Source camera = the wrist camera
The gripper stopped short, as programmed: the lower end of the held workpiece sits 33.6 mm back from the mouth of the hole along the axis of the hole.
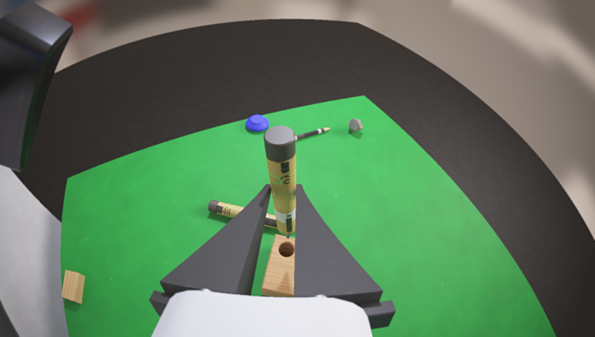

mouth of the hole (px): [286, 249]
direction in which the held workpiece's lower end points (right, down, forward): [0.00, 0.66, 0.75]

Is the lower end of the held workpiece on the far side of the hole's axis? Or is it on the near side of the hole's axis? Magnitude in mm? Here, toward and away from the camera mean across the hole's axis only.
far side, 0.6 mm
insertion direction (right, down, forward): [-0.13, 0.65, 0.75]
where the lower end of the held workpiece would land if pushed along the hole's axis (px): [285, 248]
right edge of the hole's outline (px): [294, 251]
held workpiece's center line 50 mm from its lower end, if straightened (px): [293, 216]
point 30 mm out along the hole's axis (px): [288, 240]
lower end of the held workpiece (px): [288, 238]
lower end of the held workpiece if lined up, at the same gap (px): [289, 238]
